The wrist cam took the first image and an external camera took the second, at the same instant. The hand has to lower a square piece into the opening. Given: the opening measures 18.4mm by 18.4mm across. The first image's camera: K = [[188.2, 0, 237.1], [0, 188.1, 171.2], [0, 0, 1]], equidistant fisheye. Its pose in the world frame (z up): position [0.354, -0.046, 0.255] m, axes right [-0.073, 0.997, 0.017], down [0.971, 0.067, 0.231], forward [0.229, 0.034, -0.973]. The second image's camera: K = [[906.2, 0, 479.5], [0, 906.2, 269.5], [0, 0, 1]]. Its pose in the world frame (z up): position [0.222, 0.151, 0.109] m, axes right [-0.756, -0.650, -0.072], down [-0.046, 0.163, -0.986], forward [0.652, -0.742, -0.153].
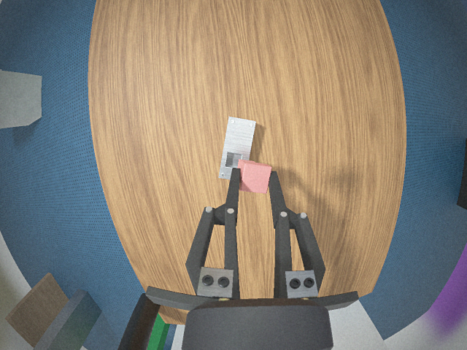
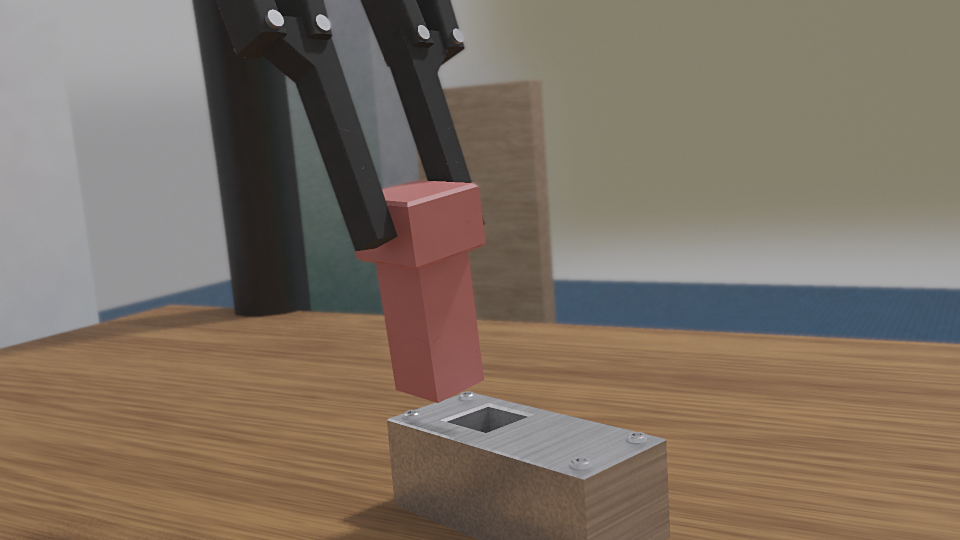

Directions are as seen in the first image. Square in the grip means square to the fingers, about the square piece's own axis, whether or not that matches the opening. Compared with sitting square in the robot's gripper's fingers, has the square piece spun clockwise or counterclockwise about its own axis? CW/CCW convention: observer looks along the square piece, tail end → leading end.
clockwise
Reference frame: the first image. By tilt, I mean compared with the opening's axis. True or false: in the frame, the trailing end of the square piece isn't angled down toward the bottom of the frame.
True
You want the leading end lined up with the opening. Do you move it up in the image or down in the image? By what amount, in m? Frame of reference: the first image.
up, 0.006 m
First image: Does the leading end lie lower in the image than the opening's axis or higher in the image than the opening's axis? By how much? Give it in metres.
lower, 0.006 m
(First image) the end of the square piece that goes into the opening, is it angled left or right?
left
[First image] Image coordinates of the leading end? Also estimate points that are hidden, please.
(245, 167)
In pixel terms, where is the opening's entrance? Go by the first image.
(233, 160)
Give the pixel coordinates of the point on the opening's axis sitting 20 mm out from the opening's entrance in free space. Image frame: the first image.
(233, 163)
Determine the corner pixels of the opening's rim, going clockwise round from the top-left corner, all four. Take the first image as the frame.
(227, 152), (242, 154), (239, 169), (225, 166)
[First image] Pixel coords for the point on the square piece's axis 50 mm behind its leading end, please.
(254, 177)
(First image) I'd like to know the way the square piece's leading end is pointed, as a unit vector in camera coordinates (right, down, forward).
[-0.14, -0.20, 0.97]
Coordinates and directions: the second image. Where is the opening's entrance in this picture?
(487, 417)
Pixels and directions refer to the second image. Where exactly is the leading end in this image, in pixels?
(439, 385)
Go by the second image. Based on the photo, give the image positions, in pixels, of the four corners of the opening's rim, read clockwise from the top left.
(443, 419), (488, 404), (530, 414), (486, 431)
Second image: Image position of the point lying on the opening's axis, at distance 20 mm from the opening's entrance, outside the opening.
(482, 352)
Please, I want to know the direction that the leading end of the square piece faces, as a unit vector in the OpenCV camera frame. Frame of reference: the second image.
[0.12, 0.96, 0.26]
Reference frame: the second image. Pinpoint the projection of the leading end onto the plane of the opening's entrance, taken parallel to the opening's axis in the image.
(443, 428)
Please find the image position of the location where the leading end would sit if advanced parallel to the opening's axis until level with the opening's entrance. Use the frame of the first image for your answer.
(244, 165)
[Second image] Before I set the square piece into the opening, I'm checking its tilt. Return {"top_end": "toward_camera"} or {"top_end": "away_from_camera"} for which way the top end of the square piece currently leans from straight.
{"top_end": "toward_camera"}
